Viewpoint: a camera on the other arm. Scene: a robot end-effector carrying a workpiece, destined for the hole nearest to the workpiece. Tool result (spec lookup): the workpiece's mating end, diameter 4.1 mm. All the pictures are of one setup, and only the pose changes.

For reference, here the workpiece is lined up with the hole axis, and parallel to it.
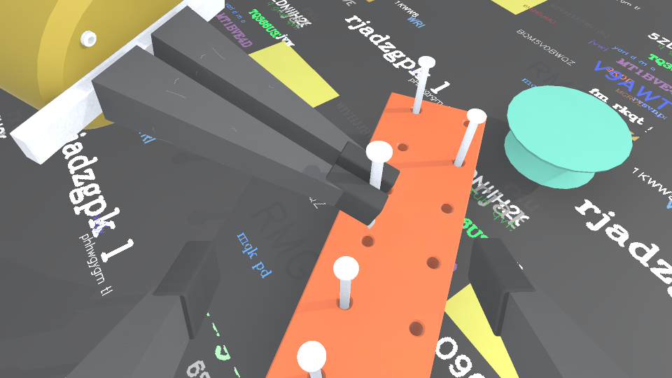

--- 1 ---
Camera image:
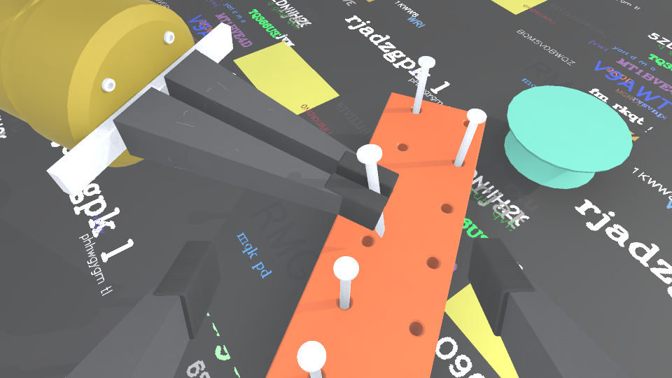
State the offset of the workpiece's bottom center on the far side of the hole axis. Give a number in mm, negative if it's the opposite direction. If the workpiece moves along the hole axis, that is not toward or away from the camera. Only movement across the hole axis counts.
-1
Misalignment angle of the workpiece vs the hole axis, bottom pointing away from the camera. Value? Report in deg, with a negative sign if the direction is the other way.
-4
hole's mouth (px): [367, 240]
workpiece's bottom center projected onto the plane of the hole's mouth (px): [379, 244]

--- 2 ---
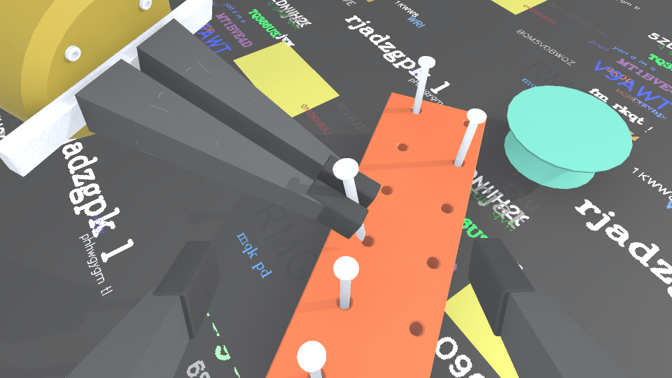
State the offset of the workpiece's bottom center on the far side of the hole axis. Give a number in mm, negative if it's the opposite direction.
-3
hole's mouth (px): [367, 240]
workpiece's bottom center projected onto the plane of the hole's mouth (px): [361, 245]

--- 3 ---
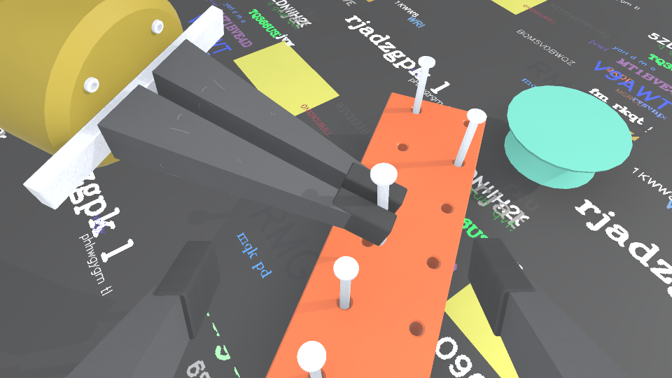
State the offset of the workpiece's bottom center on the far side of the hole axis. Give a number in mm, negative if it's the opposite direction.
-5
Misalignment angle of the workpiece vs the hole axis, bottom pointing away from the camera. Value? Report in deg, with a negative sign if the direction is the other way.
1
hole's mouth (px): [367, 240]
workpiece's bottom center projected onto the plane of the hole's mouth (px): [379, 253]

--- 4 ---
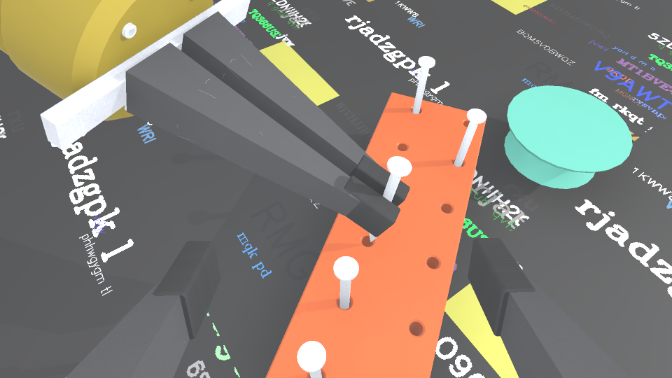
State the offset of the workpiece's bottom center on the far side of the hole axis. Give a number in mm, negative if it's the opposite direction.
-1
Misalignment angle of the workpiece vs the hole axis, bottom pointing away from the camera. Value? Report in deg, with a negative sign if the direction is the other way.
-5
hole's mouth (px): [367, 240]
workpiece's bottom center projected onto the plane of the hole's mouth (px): [370, 243]

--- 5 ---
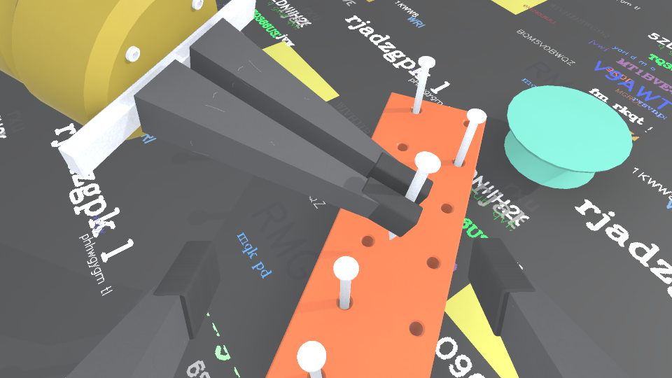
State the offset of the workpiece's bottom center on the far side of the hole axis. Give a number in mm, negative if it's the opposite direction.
-2
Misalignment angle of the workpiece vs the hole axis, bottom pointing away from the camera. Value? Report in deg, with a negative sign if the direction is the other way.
-4
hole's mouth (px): [367, 240]
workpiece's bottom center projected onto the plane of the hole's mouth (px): [388, 248]

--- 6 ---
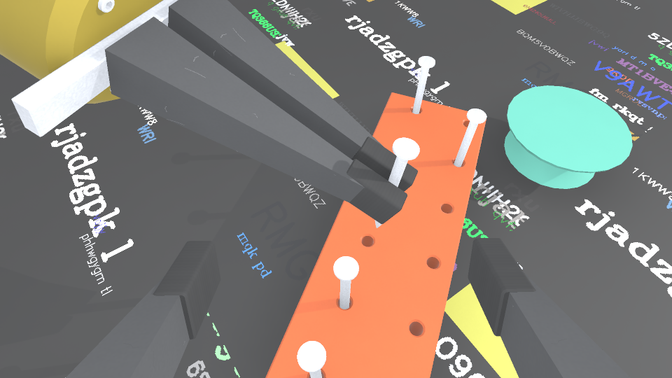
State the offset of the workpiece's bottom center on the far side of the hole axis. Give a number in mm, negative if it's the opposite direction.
-1
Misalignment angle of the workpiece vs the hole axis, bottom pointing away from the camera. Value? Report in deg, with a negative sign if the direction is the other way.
-1
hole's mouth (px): [367, 240]
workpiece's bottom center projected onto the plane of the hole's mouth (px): [374, 243]

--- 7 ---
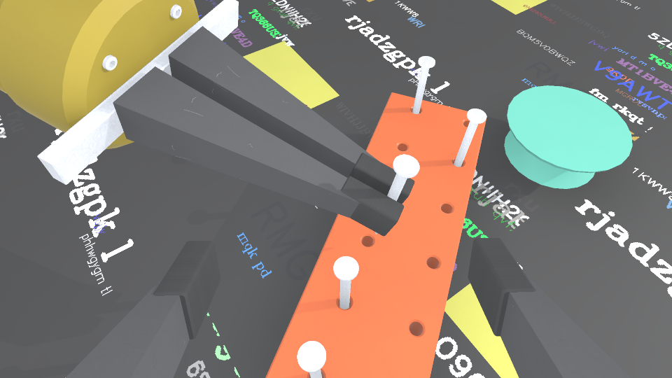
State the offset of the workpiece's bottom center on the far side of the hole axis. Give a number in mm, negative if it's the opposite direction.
-1
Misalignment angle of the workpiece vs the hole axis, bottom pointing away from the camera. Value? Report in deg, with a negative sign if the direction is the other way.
2
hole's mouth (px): [367, 240]
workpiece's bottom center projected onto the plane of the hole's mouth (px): [374, 243]
